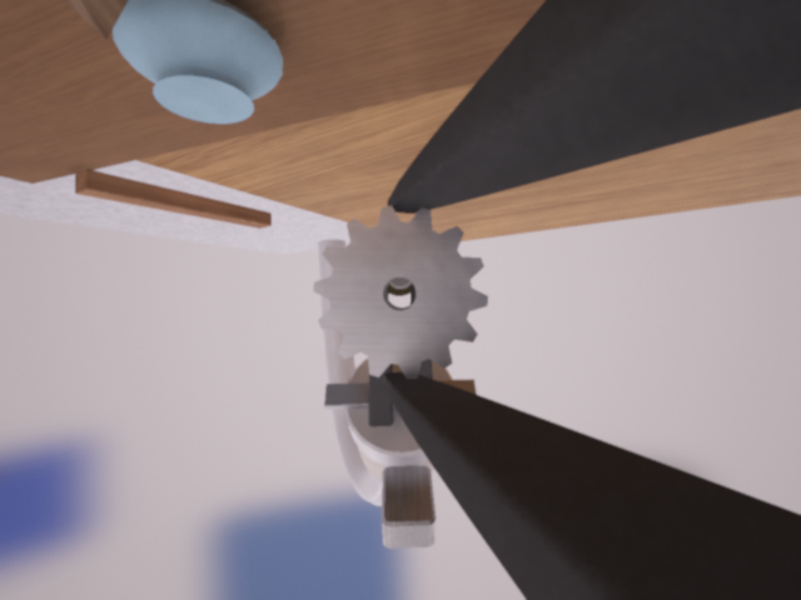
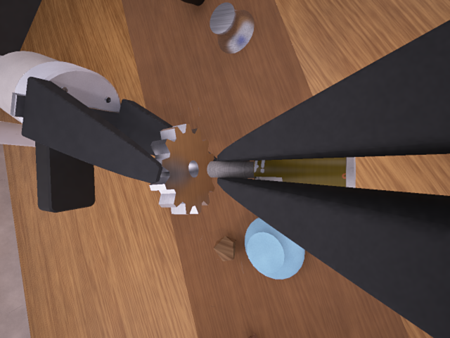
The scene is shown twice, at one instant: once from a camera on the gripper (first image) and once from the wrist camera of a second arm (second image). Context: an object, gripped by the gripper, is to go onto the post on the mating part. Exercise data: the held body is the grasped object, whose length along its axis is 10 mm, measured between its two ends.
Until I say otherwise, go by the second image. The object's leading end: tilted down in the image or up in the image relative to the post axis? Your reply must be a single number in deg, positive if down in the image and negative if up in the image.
-5
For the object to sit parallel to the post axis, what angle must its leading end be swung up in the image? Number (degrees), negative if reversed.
-5
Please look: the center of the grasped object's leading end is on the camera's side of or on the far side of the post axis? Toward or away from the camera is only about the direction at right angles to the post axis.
camera's side
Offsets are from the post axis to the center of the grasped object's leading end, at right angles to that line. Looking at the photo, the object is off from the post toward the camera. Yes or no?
Yes
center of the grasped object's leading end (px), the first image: (401, 292)
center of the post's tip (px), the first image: (400, 275)
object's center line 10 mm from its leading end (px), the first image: (399, 293)
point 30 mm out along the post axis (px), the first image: (402, 273)
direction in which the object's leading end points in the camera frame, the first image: [0.07, -0.06, 1.00]
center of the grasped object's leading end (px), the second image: (193, 168)
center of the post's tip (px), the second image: (210, 169)
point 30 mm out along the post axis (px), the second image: (171, 169)
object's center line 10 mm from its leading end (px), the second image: (180, 170)
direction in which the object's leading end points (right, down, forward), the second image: [0.89, -0.09, -0.44]
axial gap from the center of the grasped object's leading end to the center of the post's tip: 8 mm
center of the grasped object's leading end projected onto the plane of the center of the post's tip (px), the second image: (205, 169)
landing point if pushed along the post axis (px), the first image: (401, 291)
